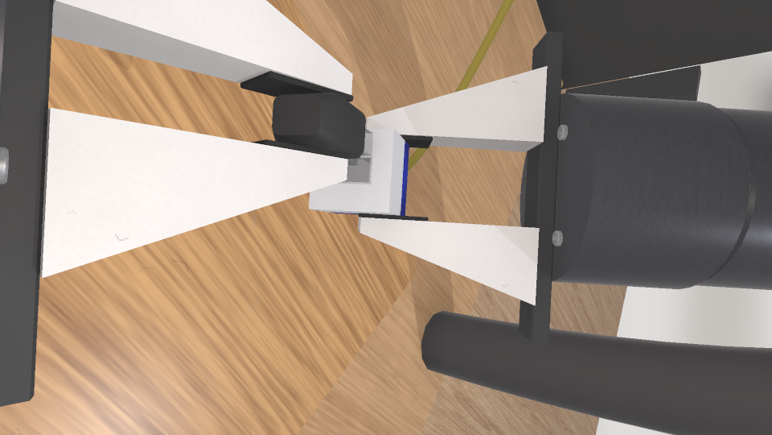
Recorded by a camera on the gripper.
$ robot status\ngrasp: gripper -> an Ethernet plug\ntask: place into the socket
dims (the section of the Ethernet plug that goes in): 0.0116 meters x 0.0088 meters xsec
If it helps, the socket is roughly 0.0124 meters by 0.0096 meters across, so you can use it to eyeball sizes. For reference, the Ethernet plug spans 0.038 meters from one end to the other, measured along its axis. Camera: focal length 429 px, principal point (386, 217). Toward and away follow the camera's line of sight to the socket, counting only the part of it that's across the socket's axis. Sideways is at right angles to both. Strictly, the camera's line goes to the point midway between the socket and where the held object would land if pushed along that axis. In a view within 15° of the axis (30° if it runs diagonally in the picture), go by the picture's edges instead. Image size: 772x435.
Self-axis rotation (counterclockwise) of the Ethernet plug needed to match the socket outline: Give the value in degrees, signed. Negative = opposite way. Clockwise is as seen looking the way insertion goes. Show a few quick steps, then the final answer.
Across its tip, its midline runs from (353, 158) to (355, 129)
Matched to the socket, that would run from (354, 158) to (355, 129)
So it's rolled about 0°
Answer: 0

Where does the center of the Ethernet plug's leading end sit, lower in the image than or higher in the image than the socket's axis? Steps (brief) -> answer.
Tip at (354, 144), socket at (350, 169)
Gap along the axis ≈ 0.4 mm
Pushed straight in, it lands at (355, 144)
Its miss has a component of 24.1 px toward the top of the picture
Scale that way ≈ 3.28 px/mm
Offset = 24.1 / 3.28 = 7.3 mm
Answer: higher

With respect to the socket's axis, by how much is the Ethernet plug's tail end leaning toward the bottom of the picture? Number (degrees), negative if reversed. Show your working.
Tip at (354, 144)
30 mm back along its center line: (311, 122)
If it were straight, that would be at (314, 117)
The difference has a component of 6.1 px toward the bottom of the picture
At about 4.24 px/mm, that's 6.1 / 4.24 = 1.4 mm
Its tail end leans asin(1.4 / 30) = 3° that way, so its tip points toward the top of the picture
Answer: +3

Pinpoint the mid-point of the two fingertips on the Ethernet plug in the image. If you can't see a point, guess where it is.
(335, 130)

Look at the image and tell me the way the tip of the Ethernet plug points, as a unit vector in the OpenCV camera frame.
[0.27, 0.01, 0.96]

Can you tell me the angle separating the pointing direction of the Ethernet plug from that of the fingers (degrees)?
30°

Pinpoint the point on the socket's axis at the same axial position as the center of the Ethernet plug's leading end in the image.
(350, 169)
